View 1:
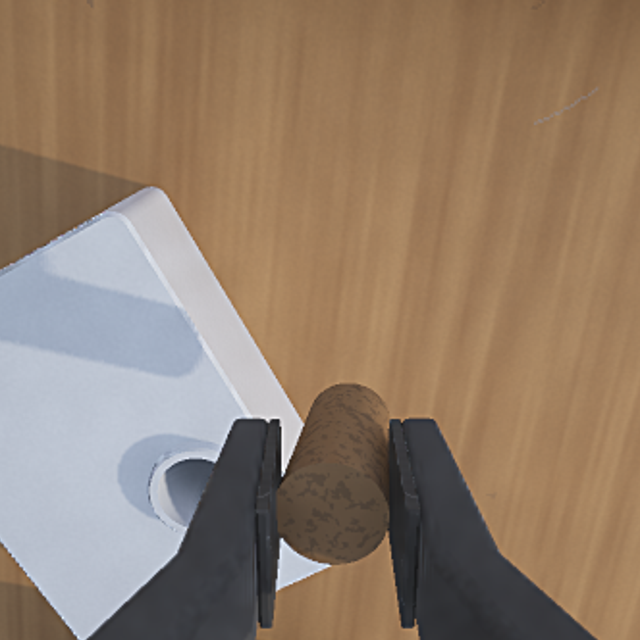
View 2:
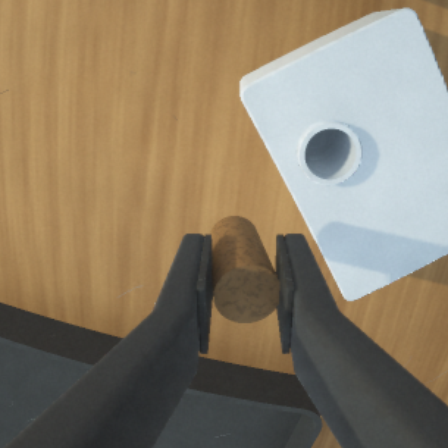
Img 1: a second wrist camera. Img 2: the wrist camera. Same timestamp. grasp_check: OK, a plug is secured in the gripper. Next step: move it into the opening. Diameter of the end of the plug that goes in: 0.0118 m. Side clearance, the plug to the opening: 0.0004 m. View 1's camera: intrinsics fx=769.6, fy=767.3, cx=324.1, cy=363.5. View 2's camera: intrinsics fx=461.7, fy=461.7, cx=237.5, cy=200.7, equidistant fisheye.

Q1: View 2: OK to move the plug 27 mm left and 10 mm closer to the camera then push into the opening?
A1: No. That move goes the wrong way. Swing the plug's tail end 6 degrees left and 2 degrees closer to the camera, pivoting on its tip. Move the plug 27 mm right and 10 mm closer to the camera. Then slide it straight in.

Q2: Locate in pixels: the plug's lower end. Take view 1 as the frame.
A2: (349, 420)

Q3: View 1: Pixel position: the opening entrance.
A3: (198, 494)

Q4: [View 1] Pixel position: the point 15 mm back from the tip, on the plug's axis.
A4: (339, 472)

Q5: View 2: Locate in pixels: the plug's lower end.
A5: (233, 238)

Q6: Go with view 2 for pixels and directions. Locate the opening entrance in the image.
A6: (330, 154)

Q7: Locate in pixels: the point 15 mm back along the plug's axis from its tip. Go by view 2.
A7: (241, 270)

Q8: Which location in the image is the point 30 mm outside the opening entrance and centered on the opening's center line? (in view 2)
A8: (362, 197)

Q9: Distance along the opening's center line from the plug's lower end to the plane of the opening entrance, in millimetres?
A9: 10 mm

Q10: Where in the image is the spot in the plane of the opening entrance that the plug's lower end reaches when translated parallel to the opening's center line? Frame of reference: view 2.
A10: (234, 221)

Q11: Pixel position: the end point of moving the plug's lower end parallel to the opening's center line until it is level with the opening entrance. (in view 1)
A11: (347, 392)

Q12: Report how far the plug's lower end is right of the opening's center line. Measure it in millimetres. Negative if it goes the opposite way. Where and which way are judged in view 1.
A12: 20

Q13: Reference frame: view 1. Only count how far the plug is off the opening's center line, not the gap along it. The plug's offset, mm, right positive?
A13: 20 mm

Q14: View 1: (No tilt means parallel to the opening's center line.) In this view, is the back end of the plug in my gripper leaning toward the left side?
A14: Yes
